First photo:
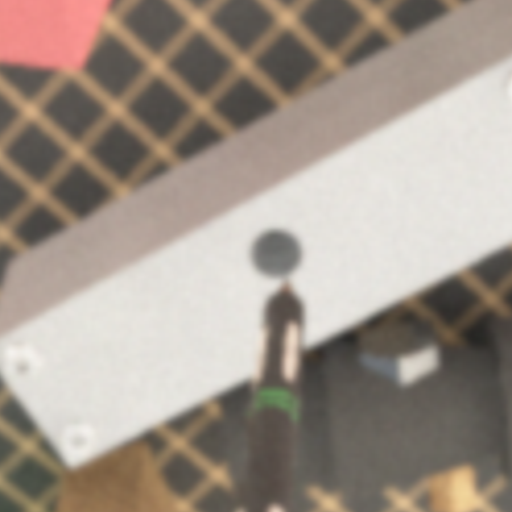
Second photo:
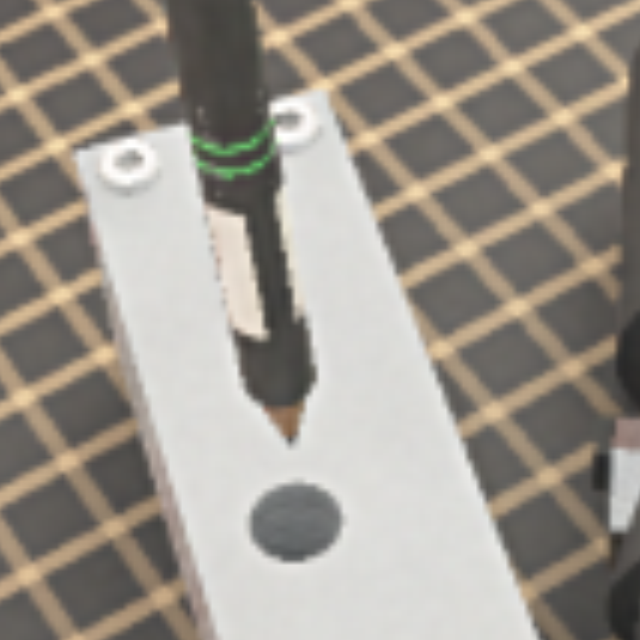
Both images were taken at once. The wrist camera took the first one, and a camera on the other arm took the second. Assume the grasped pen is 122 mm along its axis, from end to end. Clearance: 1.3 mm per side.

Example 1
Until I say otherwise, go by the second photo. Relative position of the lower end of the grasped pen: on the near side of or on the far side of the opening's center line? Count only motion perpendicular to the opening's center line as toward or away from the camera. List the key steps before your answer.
The second photo: leading end at [291, 443], opening at [295, 521]
The first photo: leading end at [287, 280], opening at [276, 254]
Let g be the gap along the axis, d the offset away from the second photo's camera, and s the offset to the right in the second photo
s ≈ 0.7 mm
In the second photo it looks 7.6 mm out along the axis: 0.55 g + 0.83 d = 7.6
In the first photo it looks 1.9 mm across the axis (right is positive): 0.94 d + 0.34 s = 1.9
Solving: g = 11.1 mm, d = 1.8 mm
Answer: far side
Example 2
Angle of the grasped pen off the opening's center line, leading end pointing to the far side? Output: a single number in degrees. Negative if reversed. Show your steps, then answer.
Leading end at [291, 443]
50 mm back along its center line: [229, 115]
If it were straight, that would be at [246, 90]
The difference has a component of 21.6 px to the near side
At about 8.87 px/mm, that's 21.6 / 8.87 = 2.4 mm
Its rear end leans asin(2.4 / 50) = 3° that way, so its leading end points to the far side
Answer: 3
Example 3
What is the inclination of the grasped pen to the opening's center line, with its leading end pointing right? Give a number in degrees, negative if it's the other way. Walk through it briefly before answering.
Leading end at [291, 443]
50 mm back along its center line: [229, 115]
If it were straight, that would be at [246, 90]
The difference has a component of 20.2 px left
At about 12.31 px/mm, that's 20.2 / 12.31 = 1.6 mm
Its rear end leans asin(1.6 / 50) = 2° that way, so its leading end points right
Answer: 2
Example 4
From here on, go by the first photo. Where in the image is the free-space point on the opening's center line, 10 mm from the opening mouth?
[276, 277]
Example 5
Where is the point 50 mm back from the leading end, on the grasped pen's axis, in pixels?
[272, 423]
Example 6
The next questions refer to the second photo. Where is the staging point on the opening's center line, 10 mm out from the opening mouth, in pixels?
[287, 465]
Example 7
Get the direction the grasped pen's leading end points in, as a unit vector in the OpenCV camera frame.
[0.05, 0.52, 0.85]
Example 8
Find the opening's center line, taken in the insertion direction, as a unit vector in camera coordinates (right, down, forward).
[0.02, 0.57, 0.82]
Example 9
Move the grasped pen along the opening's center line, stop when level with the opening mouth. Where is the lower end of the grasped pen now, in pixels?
[300, 506]
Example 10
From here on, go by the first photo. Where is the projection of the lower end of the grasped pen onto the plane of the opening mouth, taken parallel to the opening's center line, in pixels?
[286, 254]
